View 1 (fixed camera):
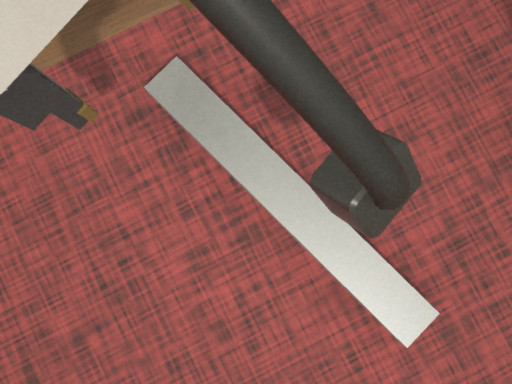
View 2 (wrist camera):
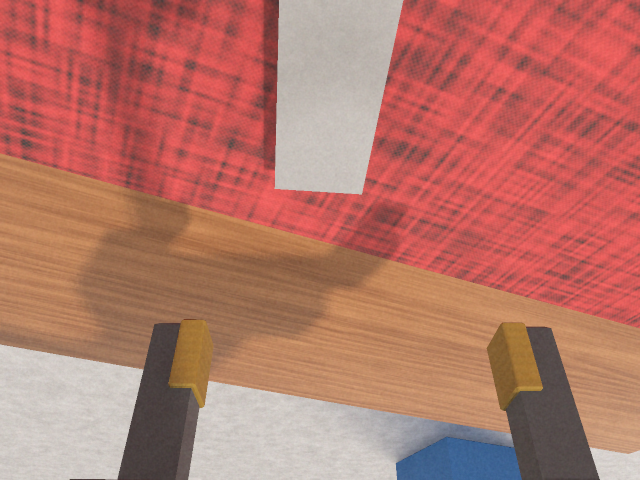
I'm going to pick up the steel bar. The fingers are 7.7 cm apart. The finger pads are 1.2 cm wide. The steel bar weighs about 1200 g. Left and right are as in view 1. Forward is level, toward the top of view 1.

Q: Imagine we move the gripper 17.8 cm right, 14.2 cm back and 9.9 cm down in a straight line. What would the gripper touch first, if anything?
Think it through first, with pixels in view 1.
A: Path of the gripper's tip: (135, 54) to (405, 290)
Height above the table: 8.1 cm to -1.7 cm
After 20.5 cm, a finger hits the table at (320, 299).
Answer: The table
